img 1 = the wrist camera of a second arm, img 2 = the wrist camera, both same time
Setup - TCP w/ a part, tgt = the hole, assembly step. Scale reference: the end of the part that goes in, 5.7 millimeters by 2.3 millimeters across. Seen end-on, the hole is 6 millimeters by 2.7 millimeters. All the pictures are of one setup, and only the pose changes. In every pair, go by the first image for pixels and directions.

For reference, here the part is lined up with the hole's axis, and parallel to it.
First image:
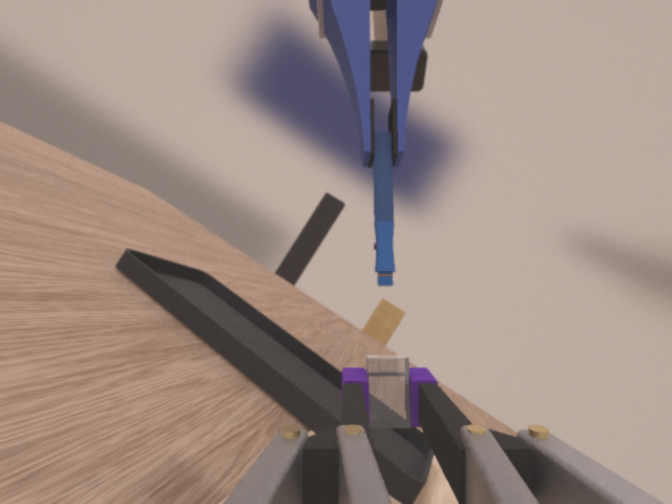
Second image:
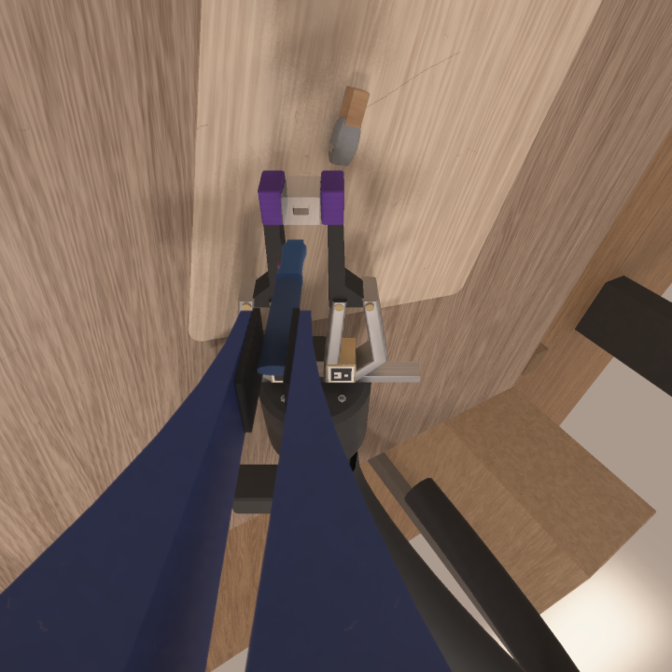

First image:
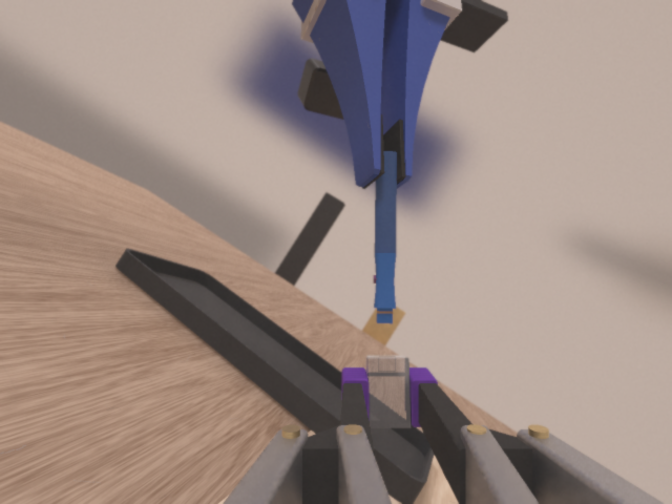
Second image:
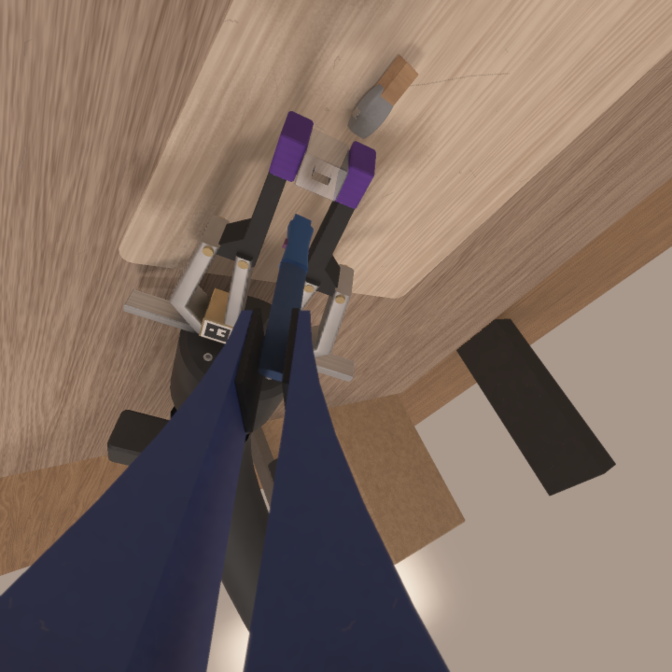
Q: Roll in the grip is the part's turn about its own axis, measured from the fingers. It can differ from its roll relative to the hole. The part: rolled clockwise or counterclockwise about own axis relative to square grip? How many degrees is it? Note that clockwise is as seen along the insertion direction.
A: 26.7° clockwise
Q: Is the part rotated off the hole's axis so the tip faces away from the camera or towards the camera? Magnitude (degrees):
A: 4.0° away
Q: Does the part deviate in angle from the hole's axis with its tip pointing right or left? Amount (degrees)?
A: 1.7° left
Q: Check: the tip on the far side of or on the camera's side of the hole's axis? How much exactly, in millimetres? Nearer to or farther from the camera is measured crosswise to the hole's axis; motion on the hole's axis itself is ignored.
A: 10.0 mm to the camera's side
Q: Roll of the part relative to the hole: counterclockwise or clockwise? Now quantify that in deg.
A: 3.6° clockwise
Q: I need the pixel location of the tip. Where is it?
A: (384, 323)
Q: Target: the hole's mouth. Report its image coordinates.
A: (386, 356)
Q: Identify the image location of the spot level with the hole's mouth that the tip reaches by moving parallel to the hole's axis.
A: (385, 358)

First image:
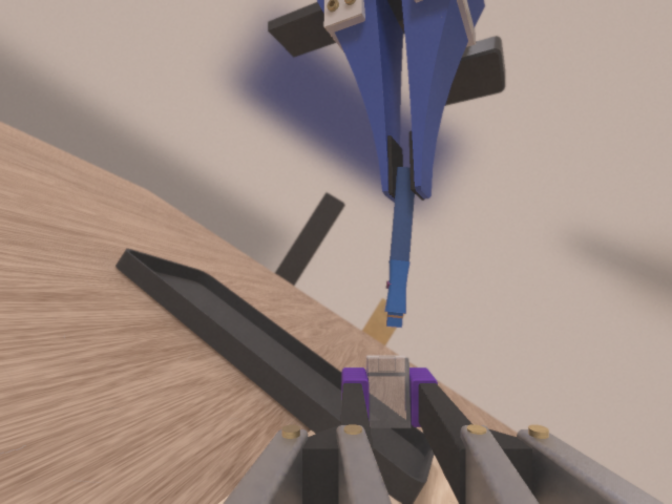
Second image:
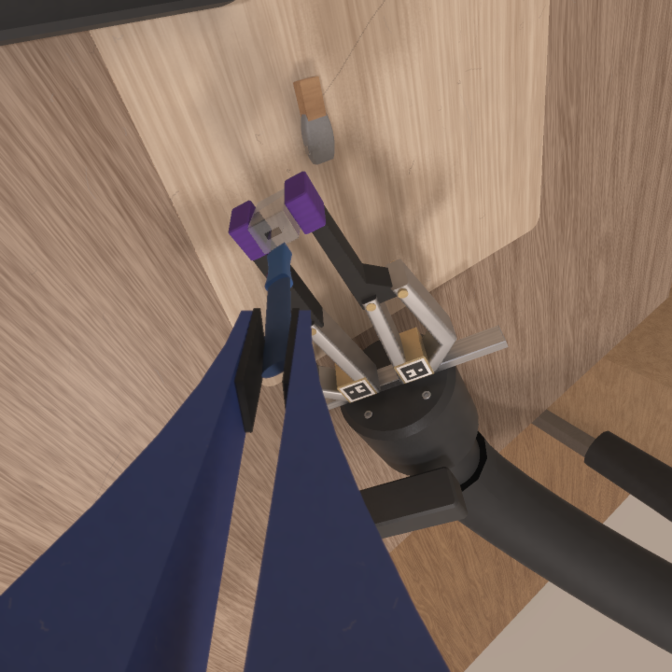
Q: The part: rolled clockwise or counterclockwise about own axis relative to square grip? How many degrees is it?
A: 32.1° counterclockwise
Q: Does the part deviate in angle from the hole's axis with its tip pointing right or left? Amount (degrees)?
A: 6.0° left
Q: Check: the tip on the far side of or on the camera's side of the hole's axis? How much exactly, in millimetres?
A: 1.7 mm to the camera's side
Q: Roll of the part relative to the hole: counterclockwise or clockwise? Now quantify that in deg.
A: 4.7° counterclockwise
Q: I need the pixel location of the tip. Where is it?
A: (394, 327)
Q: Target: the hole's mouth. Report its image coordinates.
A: (386, 356)
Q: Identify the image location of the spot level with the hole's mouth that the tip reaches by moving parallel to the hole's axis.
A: (394, 357)

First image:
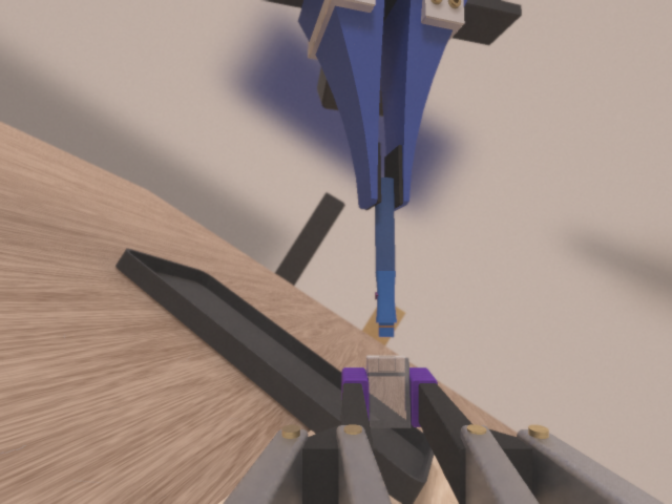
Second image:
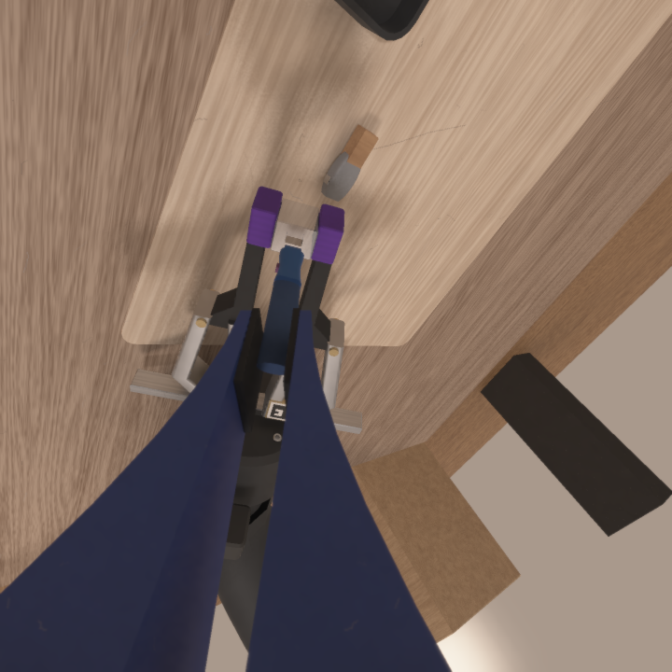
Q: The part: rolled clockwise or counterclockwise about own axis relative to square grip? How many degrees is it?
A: 16.1° clockwise
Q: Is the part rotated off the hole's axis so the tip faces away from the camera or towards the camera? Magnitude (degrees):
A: 0.0°
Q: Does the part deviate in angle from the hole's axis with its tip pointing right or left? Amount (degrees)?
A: 0.3° left
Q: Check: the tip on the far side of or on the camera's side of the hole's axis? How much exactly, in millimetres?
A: 0.0 mm
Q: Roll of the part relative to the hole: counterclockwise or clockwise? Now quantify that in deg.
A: 0.0°
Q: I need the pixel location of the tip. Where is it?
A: (386, 337)
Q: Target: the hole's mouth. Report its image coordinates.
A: (386, 356)
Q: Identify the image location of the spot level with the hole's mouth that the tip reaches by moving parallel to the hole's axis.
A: (386, 356)

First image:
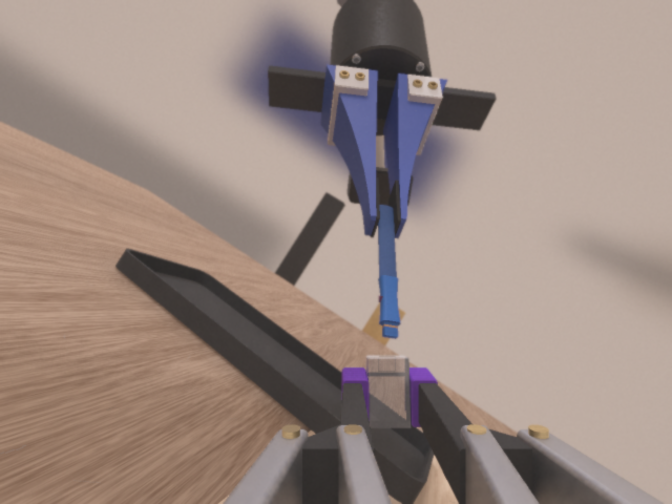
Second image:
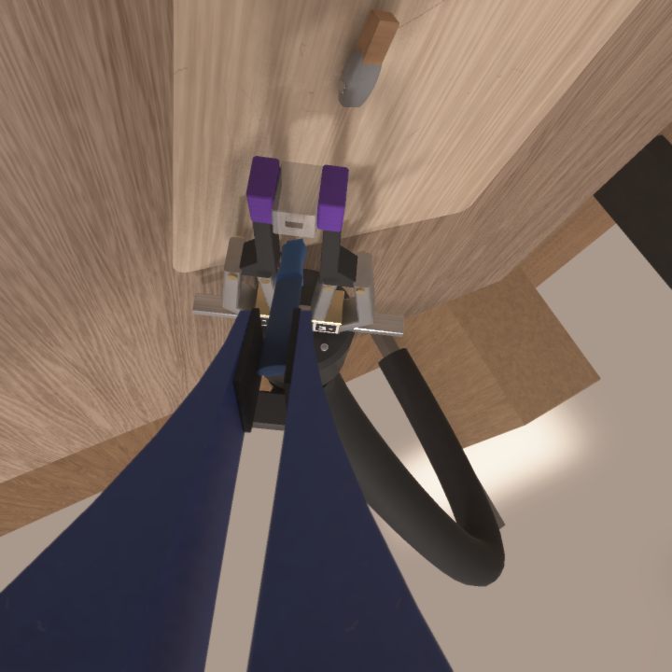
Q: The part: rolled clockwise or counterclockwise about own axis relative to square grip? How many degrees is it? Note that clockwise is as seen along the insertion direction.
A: 10.6° counterclockwise
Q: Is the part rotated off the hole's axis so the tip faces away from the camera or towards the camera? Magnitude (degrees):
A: 23.2° towards
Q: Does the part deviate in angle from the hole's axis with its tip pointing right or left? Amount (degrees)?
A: 0.9° right
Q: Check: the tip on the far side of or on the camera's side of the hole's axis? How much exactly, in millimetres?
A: 0.3 mm to the camera's side
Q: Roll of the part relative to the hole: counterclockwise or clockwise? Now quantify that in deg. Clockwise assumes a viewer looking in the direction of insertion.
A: 16.6° counterclockwise
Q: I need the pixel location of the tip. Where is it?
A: (390, 337)
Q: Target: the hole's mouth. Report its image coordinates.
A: (386, 356)
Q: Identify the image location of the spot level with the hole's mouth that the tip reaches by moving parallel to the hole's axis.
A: (390, 356)
